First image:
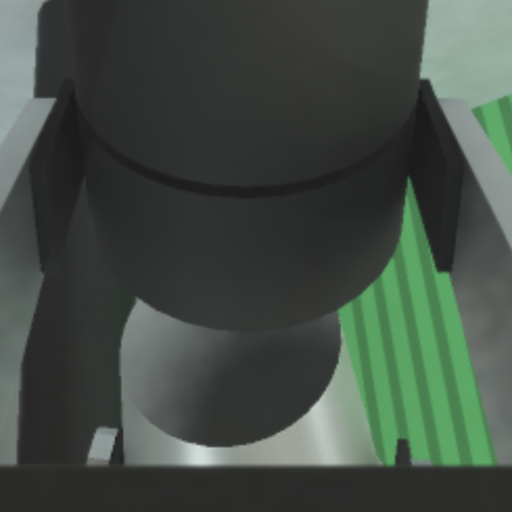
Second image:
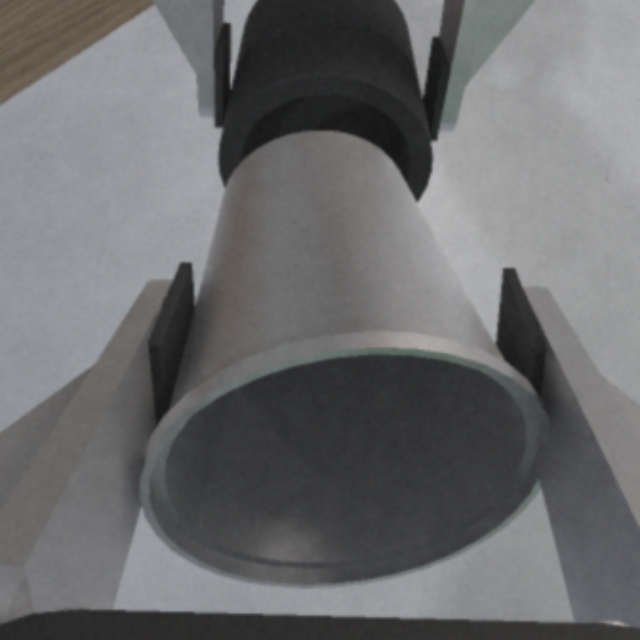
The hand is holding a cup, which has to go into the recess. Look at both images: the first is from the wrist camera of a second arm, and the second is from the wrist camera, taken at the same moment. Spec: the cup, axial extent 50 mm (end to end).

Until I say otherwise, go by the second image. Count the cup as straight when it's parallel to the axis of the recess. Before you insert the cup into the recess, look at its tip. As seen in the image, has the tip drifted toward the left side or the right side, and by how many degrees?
The left side, 5.7 degrees
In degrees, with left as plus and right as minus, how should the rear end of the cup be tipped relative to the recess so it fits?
+5.7°
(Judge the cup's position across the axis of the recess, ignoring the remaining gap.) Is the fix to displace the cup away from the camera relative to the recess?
Yes
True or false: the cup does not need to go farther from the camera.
False
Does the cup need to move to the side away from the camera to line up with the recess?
Yes
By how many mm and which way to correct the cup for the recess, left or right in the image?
1.9 mm right
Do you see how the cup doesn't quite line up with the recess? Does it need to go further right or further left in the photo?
It needs to go further right.
